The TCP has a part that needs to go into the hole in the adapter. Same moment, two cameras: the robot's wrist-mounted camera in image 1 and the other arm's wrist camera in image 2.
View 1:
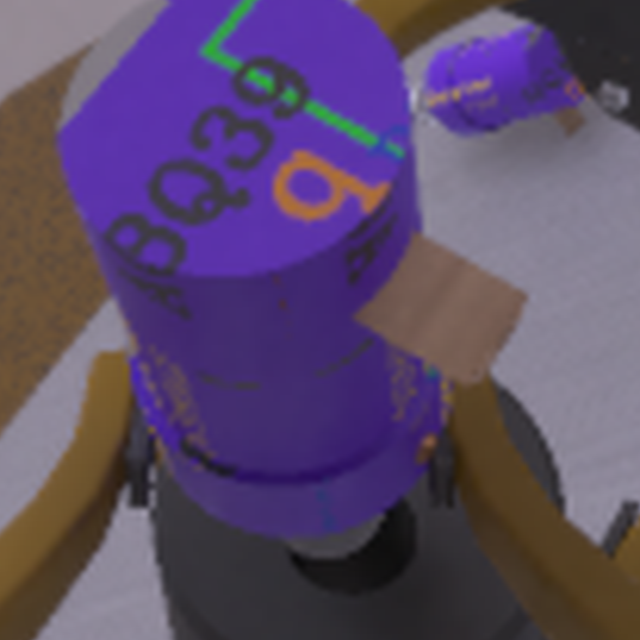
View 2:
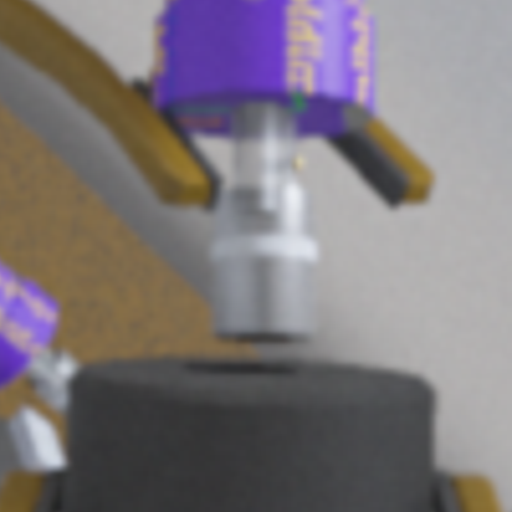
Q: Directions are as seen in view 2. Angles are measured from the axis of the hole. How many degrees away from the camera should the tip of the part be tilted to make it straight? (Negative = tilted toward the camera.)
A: 10°

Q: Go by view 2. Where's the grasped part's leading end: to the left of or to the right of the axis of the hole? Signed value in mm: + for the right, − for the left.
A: 3

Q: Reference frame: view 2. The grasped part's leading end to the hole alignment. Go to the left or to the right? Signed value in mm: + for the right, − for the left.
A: -3

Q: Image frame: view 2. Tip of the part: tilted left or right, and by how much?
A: Right by 2°

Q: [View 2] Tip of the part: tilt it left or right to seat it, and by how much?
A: Left by 2°
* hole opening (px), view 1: x=350, y=532
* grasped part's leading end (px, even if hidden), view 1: x=325, y=502
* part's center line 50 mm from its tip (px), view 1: x=268, y=262
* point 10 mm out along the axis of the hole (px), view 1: x=348, y=479
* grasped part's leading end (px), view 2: x=263, y=338
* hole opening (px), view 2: x=239, y=368
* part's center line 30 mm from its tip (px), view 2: x=263, y=86
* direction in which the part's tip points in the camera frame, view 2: [0.00, 0.99, -0.15]
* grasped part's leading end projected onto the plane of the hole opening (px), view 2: x=262, y=369
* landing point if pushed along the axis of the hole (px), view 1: x=327, y=521

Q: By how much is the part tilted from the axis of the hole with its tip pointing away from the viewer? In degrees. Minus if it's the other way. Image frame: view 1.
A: 9

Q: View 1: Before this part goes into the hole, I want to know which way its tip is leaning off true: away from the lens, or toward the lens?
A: Away from the lens
